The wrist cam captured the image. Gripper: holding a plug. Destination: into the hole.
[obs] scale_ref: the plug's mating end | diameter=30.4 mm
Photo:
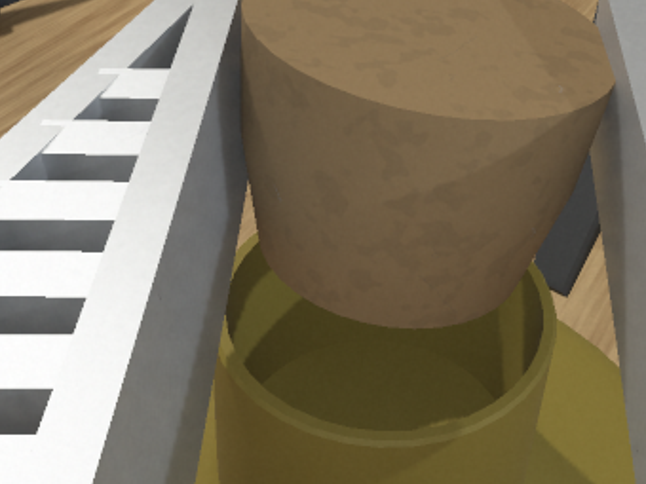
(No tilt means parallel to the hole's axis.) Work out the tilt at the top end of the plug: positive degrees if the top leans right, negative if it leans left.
+5°

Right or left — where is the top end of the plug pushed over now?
It is pushed over to the right.

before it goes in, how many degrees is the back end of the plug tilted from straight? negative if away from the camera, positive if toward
-7°

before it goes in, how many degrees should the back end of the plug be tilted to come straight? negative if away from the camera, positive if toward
+7°

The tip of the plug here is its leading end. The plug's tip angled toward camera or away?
toward
